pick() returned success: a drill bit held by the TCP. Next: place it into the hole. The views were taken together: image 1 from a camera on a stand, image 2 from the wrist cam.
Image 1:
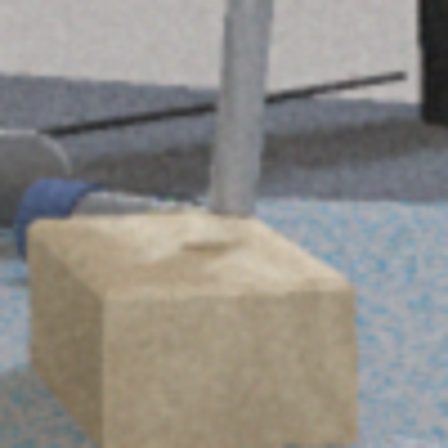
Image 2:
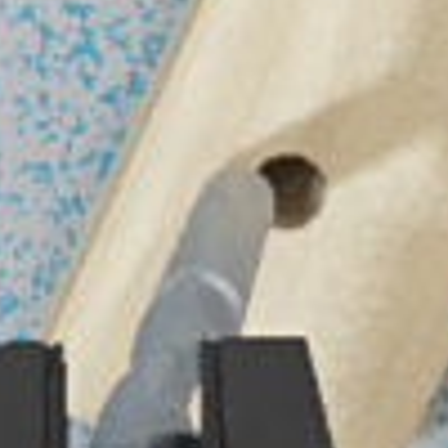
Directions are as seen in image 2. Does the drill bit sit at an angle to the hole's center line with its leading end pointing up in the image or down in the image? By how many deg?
up, 1°
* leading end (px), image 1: (231, 216)
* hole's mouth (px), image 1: (204, 245)
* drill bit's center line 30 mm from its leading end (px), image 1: (247, 33)
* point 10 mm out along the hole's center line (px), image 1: (204, 184)
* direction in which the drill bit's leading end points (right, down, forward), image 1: [-0.10, 0.99, -0.14]
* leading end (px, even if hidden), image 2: (236, 202)
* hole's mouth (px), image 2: (287, 193)
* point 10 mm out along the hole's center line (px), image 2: (295, 214)
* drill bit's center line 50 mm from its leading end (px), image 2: (184, 347)
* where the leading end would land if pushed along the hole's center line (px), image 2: (234, 193)
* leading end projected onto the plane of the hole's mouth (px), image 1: (231, 241)

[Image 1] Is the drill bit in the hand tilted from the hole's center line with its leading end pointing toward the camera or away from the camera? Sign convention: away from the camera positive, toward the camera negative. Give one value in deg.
-5

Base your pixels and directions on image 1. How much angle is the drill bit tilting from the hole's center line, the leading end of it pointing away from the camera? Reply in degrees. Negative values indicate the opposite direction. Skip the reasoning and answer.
-5
